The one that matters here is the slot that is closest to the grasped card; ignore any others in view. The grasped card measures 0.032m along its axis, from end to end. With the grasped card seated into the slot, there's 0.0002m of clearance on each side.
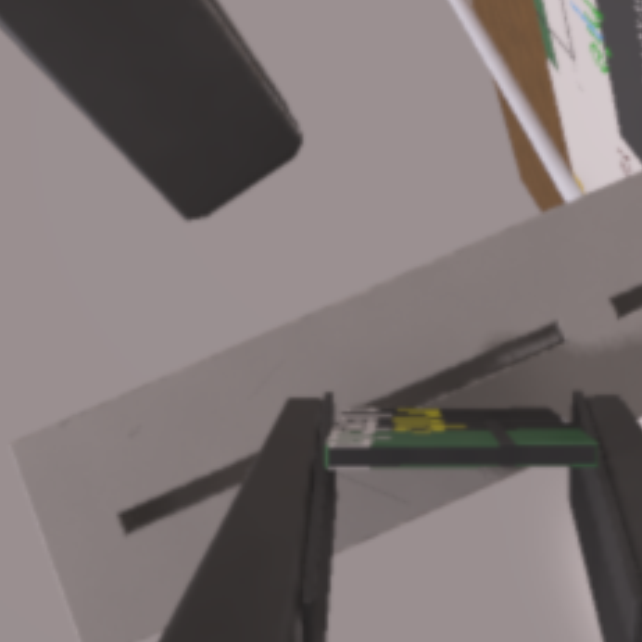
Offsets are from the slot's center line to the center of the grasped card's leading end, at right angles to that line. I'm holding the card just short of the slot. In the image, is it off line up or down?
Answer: down
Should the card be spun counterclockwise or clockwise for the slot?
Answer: Counterclockwise
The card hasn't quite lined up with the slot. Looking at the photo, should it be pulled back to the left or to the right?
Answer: It should be pulled back to the right.
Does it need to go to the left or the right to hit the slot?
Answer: right
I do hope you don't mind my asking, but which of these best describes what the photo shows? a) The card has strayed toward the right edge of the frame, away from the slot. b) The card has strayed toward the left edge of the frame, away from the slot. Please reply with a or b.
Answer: b
